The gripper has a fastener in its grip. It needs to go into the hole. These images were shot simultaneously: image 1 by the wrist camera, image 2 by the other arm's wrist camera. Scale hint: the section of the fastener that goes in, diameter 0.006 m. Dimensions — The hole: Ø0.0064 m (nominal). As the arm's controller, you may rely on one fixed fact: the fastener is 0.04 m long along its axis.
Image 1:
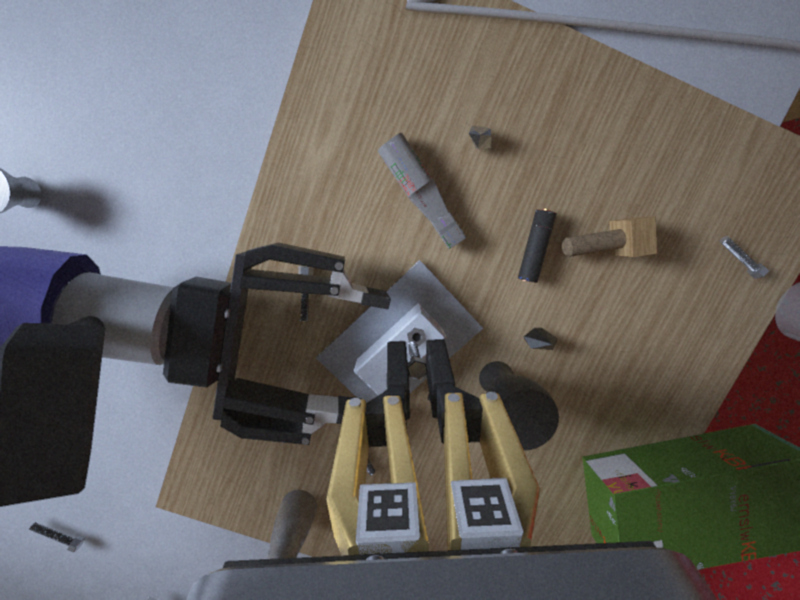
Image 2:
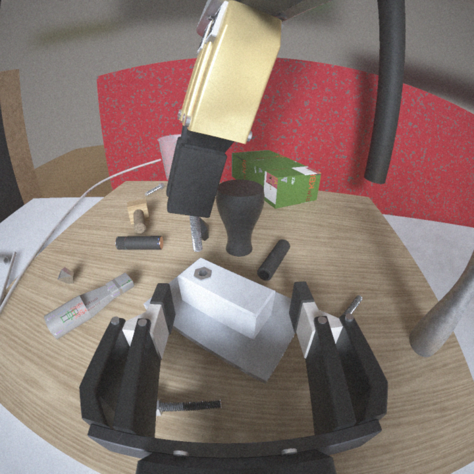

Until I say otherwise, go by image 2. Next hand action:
Move the fastener 1.5 mm to the right and 3.8 mm further from the camera. Then guide it straight in.

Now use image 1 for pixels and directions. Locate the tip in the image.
(412, 345)

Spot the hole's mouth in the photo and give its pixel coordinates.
(416, 337)

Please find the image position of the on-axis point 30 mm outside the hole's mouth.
(419, 351)

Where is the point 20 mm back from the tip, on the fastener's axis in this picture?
(415, 356)

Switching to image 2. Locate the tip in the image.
(197, 249)

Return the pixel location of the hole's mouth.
(202, 273)

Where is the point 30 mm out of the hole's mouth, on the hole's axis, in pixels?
(199, 236)

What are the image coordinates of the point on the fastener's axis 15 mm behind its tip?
(195, 228)

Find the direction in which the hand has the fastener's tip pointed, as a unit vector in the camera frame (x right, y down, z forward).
[-0.01, 0.83, 0.55]

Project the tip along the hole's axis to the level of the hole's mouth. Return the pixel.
(200, 277)

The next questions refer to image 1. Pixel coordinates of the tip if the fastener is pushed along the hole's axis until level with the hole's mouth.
(411, 334)
